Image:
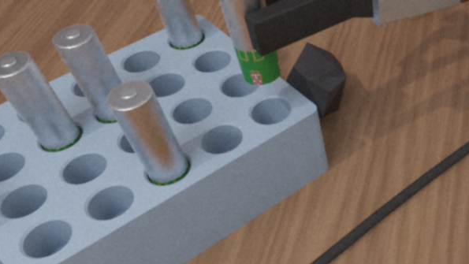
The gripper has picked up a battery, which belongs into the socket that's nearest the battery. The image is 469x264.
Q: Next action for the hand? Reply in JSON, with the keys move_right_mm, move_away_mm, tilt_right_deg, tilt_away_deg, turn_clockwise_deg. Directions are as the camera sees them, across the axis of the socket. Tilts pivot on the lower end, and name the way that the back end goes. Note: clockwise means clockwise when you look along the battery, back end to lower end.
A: {"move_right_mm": -1.0, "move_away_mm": -0.2, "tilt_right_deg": 0, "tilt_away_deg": 0, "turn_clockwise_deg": 0}

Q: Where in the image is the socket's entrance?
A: (270, 109)

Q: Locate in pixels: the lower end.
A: (262, 73)

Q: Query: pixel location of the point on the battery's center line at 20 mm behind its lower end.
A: (253, 41)

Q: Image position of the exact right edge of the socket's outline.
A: (290, 105)

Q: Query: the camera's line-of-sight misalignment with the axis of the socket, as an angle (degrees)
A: 51

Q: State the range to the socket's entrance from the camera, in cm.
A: 33.5 cm

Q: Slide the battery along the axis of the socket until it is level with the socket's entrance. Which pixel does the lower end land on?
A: (272, 109)
